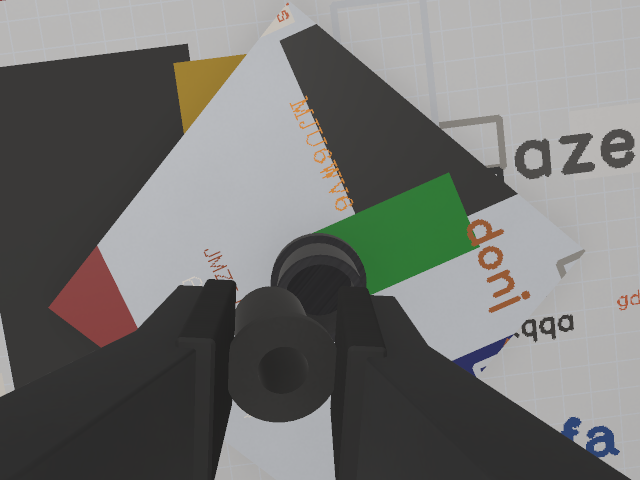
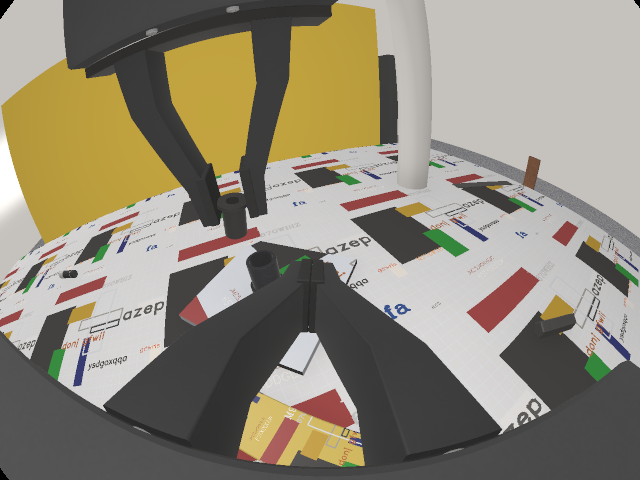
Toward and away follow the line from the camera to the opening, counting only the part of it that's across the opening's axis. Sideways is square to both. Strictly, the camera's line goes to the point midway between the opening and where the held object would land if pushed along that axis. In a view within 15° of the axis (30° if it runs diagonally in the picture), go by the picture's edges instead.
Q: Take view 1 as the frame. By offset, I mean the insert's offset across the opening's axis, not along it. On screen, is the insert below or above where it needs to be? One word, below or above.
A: above

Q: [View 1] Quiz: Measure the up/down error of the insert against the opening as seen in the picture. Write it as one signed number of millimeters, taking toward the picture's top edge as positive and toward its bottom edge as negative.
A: +1 mm

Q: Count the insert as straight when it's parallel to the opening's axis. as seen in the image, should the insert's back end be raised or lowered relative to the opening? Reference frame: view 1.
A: it should be raised.

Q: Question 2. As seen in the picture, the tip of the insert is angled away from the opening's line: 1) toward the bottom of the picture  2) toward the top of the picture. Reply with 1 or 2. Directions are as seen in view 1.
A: 2

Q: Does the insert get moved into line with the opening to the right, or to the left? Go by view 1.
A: right

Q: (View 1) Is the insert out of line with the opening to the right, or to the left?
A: left

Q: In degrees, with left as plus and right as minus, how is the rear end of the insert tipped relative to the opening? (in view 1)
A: -8°

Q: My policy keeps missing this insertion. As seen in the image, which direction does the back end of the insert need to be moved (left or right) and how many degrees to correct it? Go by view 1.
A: Left, 8 degrees

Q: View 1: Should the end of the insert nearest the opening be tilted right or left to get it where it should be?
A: right
